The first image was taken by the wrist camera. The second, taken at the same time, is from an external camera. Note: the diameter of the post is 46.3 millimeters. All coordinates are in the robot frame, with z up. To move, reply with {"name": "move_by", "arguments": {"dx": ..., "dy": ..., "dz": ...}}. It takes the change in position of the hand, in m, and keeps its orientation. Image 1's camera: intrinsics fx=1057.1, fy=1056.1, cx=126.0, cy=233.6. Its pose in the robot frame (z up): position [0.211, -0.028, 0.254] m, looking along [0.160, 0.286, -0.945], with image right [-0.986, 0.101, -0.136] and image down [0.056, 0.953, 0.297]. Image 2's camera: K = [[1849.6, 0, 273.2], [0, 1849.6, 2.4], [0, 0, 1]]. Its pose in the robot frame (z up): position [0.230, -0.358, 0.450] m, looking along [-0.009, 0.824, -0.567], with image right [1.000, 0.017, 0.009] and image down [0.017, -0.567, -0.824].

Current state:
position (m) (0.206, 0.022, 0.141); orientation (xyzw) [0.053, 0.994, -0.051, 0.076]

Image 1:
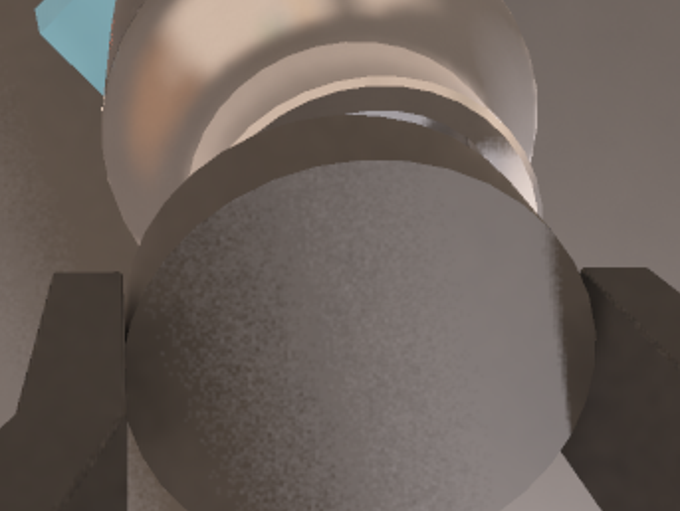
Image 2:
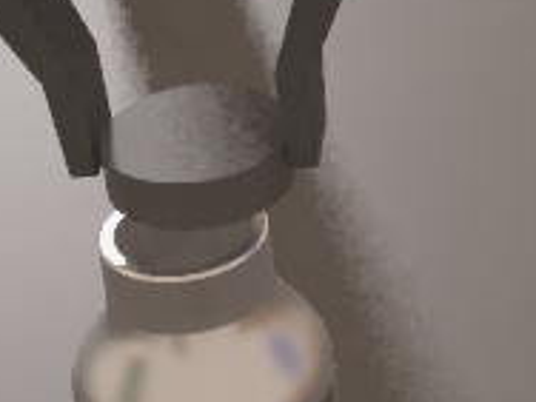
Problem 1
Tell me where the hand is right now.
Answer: (0.206, 0.022, 0.141)
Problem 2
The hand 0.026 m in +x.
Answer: {"name": "move_by", "arguments": {"dx": 0.026, "dy": 0.000, "dz": 0.000}}
